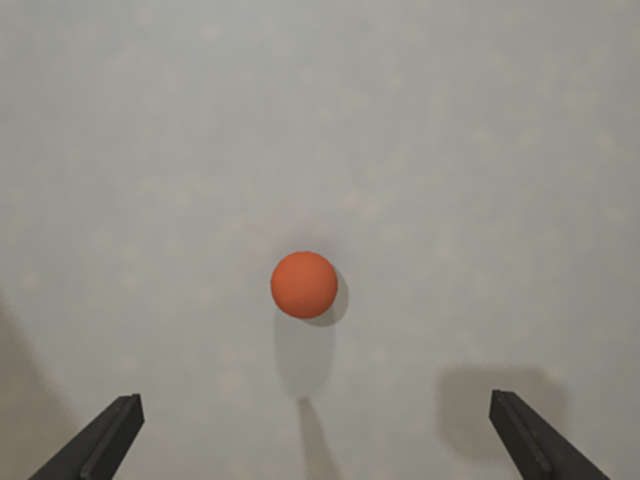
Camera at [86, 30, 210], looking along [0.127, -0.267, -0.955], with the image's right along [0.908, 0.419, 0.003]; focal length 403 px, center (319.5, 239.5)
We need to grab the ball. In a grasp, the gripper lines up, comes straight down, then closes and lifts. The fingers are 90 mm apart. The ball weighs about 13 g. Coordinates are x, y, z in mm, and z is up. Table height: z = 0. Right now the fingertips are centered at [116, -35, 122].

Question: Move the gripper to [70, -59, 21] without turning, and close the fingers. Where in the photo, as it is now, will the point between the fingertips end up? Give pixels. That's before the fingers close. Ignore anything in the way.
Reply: [215, 270]

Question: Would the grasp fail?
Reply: Yes

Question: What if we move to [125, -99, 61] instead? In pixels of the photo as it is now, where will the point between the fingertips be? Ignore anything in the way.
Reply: [277, 425]

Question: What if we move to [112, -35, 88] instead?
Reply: [307, 331]
